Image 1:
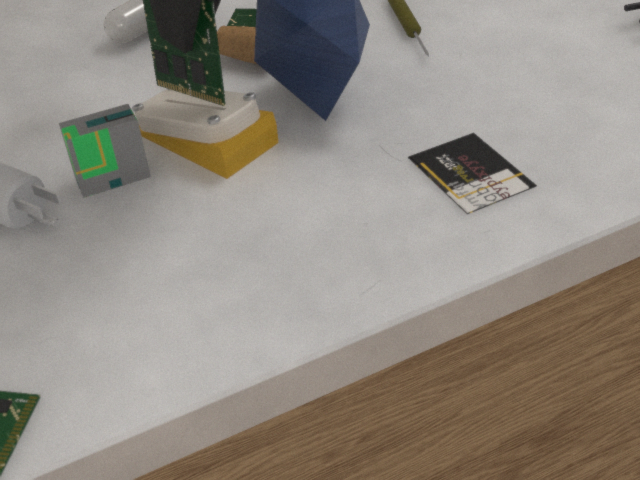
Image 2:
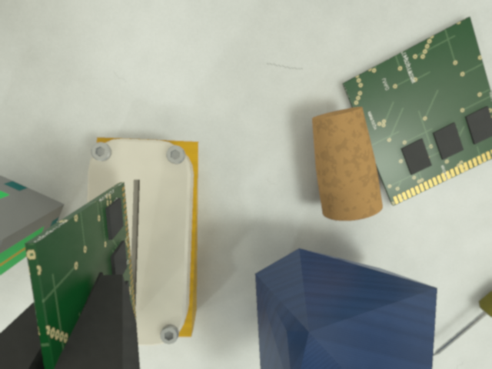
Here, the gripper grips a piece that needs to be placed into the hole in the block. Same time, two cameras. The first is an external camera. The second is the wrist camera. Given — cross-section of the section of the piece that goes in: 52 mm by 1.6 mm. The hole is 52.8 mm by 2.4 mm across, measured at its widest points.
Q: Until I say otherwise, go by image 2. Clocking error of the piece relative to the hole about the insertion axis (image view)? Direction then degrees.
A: CCW 4 deg
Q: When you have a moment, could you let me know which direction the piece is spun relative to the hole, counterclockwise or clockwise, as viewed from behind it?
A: Counterclockwise
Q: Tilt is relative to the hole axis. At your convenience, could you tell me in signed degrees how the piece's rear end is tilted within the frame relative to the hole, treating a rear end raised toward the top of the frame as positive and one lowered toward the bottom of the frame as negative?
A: -10°
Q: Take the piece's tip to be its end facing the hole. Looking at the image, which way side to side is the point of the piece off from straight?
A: Left
